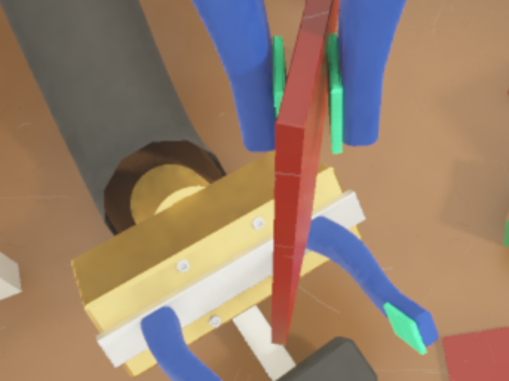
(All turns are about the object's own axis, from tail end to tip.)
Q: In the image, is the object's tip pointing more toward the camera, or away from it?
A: away

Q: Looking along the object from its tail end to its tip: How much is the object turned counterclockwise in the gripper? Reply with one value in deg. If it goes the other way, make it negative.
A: -13

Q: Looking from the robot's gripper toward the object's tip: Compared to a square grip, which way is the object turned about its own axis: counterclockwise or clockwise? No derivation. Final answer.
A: clockwise
